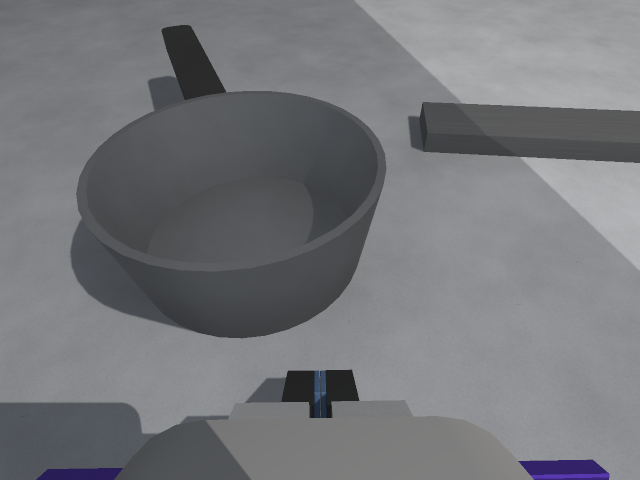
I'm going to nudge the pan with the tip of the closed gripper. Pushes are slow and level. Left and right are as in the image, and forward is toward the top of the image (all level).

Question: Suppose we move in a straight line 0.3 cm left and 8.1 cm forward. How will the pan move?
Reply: It slides, and turns counterclockwise by about 20° (seen from above).
